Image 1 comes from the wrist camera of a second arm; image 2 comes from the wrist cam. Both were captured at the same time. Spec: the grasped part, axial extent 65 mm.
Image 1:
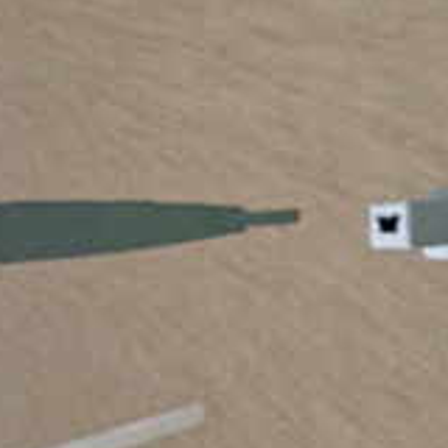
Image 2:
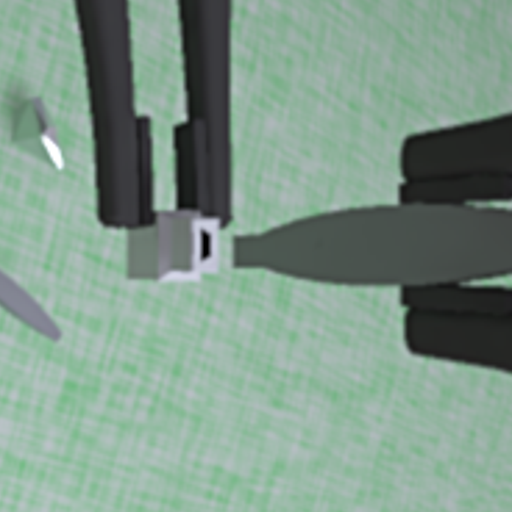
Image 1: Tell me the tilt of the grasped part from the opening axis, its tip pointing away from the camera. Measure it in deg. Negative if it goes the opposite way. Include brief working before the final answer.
If it were straight, the grasped part would be seen about 63° from end-on
It's seen about 62° from end-on
Its rear end leans 63 - 62 = 1° toward the camera, so its tip points away from the camera
=> 1
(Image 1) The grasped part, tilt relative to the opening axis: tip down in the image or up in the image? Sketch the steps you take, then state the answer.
Tip at [291, 217]
30 mm back along its center line: [28, 232]
If it were straight, that would be at [27, 224]
The difference has a component of 8.3 px down in the image
At about 9.86 px/mm, that's 8.3 / 9.86 = 0.8 mm
Its rear end leans asin(0.8 / 30) = 2° that way, so its tip points up in the image
=> up
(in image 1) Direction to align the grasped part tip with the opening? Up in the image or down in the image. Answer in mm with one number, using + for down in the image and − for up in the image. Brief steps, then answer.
Tip at [291, 217], opening at [388, 224]
Gap along the axis ≈ 11.9 mm
Pushed straight in, it lands at [382, 214]
Its miss has a component of 9.9 px up in the image
Scale that way ≈ 9.03 px/mm
Offset = 9.9 / 9.03 = 1.1 mm
=> 1.1
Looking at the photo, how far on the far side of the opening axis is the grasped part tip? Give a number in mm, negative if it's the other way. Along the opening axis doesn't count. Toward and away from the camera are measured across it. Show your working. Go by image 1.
Image 1: tip at [291, 217], opening at [388, 224]
Image 2: tip at [236, 251], opening at [205, 245]
Let g be the gap along the axis, d the offset away from image 1's camera, and s the offset downward in image 1
s ≈ -1.1 mm
In image 1 it looks 10.7 mm out along the axis: 0.85 g + 0.53 d = 10.7
In image 2 it looks 1.1 mm across the axis (down is positive): 1.0 d + 0.04 s = 1.1
Solving: g = 11.9 mm, d = 1.1 mm
=> 1.1
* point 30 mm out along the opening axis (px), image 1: [142, 231]
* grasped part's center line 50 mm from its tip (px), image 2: [466, 243]
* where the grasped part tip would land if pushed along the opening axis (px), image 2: [199, 252]
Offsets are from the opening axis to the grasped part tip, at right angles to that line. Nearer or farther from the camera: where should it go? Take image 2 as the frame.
farther
